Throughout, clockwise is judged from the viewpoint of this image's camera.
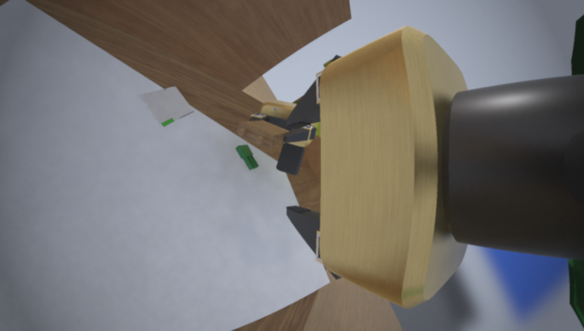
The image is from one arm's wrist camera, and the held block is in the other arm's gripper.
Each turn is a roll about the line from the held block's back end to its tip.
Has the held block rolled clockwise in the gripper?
yes
